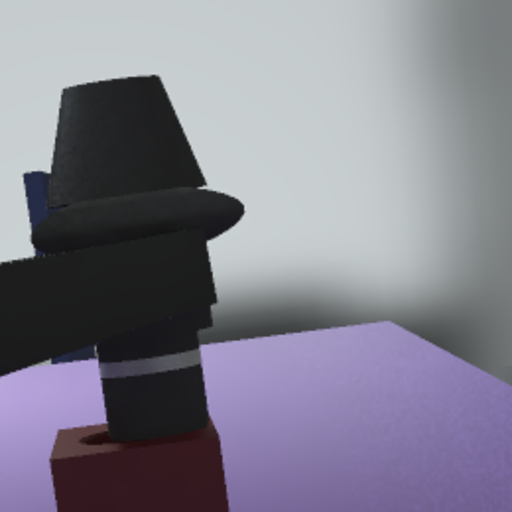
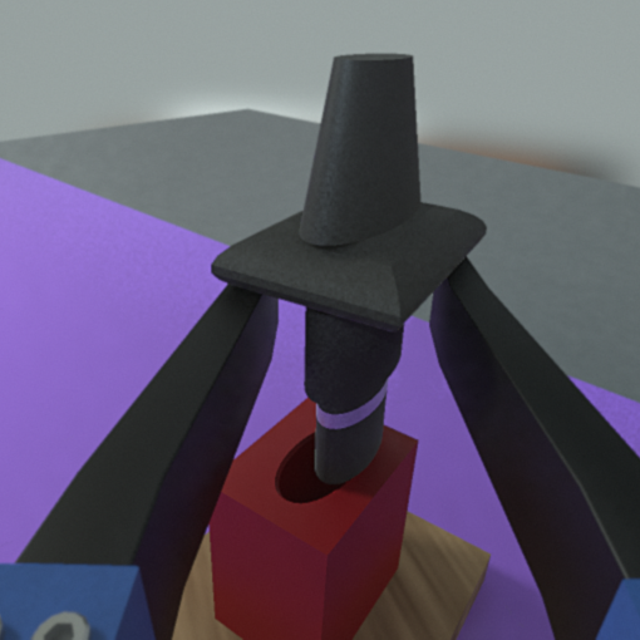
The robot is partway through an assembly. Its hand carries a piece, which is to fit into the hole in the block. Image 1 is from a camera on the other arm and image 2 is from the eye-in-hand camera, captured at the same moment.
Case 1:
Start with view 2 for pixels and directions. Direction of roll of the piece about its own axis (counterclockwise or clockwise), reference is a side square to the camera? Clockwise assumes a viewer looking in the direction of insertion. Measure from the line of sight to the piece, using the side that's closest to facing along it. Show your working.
Across its leading end, its midline runs from (328,442) to (372,459)
Square to the camera, that would run from (325,448) to (374,452)
So it's rolled about 25° clockwise
Answer: clockwise
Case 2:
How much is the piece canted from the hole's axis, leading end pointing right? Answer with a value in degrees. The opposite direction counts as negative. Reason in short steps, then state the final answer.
Leading end at (349,450)
50 mm back along its center line: (360,284)
If it were straight, that would be at (364,286)
The difference has a component of 4.0 px left
At about 4.3 px/mm, that's 4.0 / 4.3 = 0.9 mm
Its back end leans asin(0.9 / 50) = 1° that way, so its leading end points right
Answer: 1
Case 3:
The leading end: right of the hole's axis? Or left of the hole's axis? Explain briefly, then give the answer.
Leading end at (349,450), hole at (323,460)
Gap along the axis ≈ 0.3 mm
Pushed straight in, it lands at (349,451)
Its miss has a component of 25.4 px right
Scale that way ≈ 3.71 px/mm
Offset = 25.4 / 3.71 = 6.8 mm
Answer: right
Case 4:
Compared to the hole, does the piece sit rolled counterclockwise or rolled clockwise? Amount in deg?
4 degrees counterclockwise
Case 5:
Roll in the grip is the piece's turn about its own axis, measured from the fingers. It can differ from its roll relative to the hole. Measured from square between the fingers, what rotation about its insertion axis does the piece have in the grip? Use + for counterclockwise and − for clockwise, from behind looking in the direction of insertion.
-28°
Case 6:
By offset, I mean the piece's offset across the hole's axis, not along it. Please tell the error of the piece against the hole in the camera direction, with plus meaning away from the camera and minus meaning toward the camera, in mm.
+4.2 mm
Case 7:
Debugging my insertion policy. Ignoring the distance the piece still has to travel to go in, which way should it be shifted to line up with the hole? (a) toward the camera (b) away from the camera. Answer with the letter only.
a
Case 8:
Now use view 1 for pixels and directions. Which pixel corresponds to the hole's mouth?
(135,433)
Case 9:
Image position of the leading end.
(159,432)
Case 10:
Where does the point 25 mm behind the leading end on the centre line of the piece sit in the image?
(147,346)
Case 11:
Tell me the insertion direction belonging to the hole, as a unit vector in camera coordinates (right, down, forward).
[0.14, 0.98, 0.11]
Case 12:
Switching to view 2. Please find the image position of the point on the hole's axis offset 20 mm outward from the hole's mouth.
(327,399)
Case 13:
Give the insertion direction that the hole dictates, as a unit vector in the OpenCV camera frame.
[-0.06, 0.89, 0.46]
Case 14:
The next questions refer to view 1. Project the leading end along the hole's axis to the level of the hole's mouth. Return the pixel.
(160,433)
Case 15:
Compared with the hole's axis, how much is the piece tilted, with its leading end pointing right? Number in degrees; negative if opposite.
0
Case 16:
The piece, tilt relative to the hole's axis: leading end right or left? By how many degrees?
0 degrees
